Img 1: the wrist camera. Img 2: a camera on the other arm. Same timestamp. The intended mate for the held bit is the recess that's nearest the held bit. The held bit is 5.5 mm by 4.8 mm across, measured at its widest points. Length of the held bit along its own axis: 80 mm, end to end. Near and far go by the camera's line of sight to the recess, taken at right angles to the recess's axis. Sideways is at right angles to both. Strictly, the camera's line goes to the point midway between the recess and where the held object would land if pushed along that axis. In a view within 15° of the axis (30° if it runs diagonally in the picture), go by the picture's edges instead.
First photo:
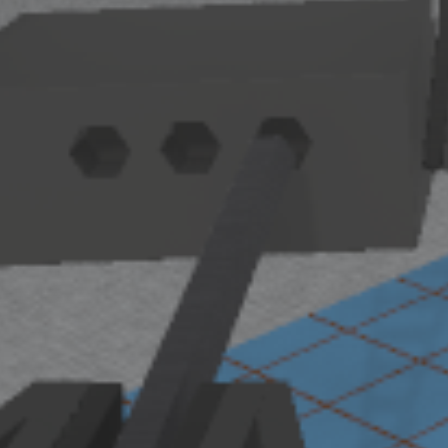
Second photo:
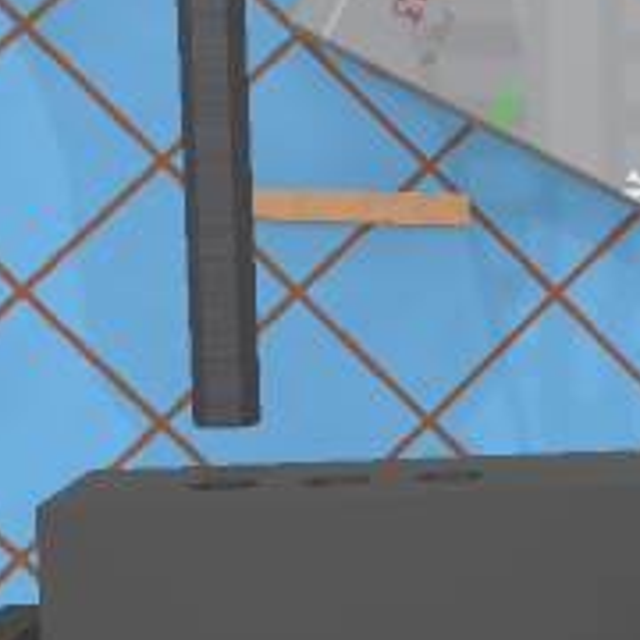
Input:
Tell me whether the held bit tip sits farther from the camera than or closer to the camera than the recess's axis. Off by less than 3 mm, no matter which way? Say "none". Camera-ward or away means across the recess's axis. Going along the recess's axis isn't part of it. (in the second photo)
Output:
none

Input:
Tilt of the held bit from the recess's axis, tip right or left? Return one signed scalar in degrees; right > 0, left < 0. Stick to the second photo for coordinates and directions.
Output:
0

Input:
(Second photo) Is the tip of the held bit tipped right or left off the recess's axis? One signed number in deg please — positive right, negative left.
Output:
0

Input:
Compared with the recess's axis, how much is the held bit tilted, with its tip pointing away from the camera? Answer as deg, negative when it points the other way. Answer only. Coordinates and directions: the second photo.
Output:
-3

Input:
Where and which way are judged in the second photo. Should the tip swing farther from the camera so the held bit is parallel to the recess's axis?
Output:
Yes

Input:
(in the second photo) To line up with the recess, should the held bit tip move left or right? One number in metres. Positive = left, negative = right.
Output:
0.000

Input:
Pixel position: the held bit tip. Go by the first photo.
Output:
[270, 157]

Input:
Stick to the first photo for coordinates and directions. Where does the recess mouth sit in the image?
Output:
[281, 144]

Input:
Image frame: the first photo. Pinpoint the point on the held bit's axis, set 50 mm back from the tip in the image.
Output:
[185, 366]

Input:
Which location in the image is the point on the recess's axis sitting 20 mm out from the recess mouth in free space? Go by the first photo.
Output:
[251, 200]

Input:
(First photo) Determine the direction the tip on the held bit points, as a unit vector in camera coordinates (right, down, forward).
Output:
[-0.02, -0.24, 0.97]

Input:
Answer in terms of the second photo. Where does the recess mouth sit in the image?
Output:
[223, 485]

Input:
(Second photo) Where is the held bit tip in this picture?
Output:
[227, 426]

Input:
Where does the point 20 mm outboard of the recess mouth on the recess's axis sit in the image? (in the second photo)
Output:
[215, 246]

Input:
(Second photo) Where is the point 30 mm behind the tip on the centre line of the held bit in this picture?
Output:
[213, 67]

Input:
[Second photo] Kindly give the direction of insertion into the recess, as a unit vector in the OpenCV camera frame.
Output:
[0.02, 1.00, 0.06]

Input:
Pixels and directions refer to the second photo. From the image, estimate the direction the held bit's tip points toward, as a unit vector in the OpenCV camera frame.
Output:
[0.03, 1.00, 0.02]

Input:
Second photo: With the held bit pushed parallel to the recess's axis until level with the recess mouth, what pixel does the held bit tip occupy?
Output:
[229, 484]

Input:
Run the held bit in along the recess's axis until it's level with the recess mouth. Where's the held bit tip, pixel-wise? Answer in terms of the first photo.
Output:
[277, 144]
